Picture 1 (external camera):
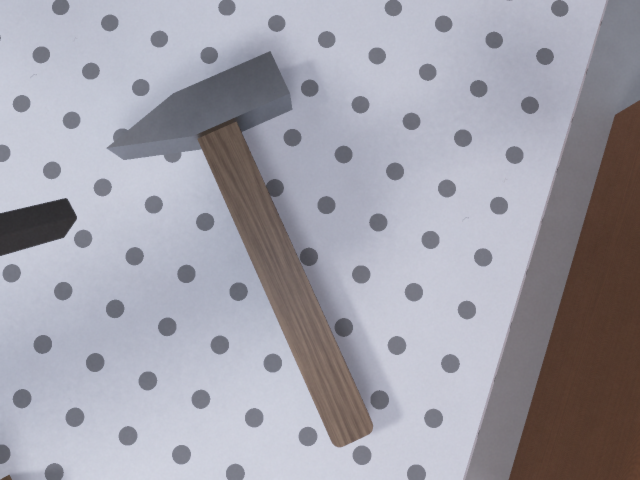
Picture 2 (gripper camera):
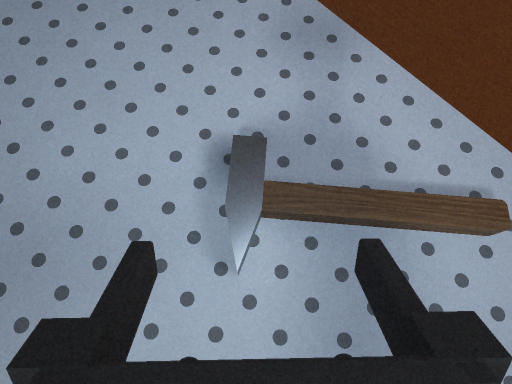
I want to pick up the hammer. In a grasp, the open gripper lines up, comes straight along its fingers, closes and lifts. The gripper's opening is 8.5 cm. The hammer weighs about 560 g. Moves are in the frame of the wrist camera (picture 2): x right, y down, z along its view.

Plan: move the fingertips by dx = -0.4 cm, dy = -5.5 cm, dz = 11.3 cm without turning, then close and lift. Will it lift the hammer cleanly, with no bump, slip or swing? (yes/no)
no
